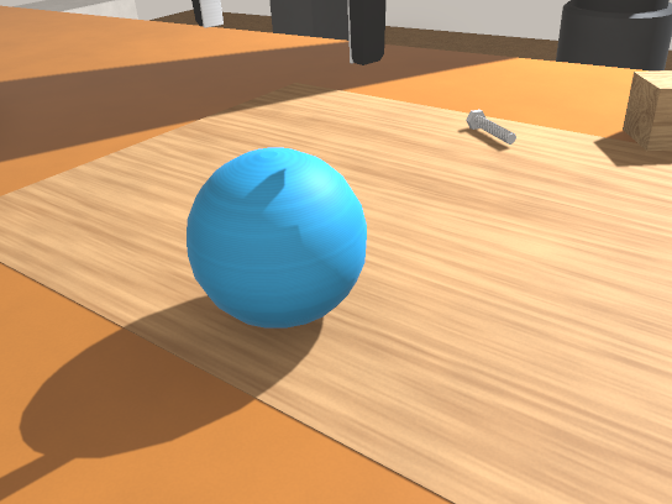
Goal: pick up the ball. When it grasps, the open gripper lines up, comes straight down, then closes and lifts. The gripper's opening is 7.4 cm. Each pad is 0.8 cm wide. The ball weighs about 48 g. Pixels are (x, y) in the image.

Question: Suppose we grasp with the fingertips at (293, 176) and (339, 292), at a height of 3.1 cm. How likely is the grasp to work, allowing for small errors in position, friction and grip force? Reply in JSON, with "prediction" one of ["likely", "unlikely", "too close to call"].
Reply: {"prediction": "likely"}
